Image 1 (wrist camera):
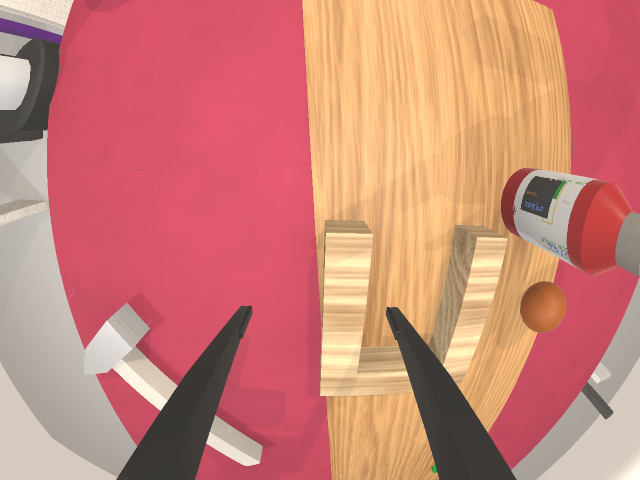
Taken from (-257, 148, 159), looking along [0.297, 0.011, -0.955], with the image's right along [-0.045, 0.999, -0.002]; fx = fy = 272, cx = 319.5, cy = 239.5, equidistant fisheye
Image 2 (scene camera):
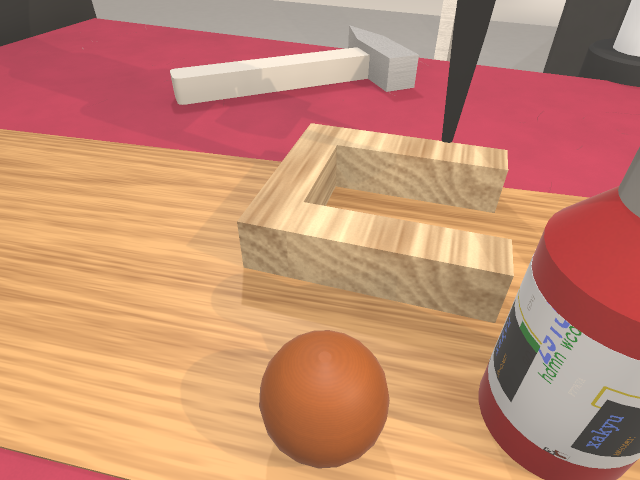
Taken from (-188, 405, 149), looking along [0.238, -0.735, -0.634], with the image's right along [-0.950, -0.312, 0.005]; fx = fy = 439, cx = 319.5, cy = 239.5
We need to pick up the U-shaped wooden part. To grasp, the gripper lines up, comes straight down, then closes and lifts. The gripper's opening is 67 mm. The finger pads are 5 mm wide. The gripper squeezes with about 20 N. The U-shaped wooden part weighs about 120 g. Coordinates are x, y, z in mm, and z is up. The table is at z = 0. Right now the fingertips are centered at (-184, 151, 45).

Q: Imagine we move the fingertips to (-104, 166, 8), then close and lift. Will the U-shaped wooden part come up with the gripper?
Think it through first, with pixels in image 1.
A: Open fingertips: (290, 372) and (377, 372)
Their height above the table: 8 mm
Way in: a finger hits the U-shaped wooden part at (383, 388).
Answer: No
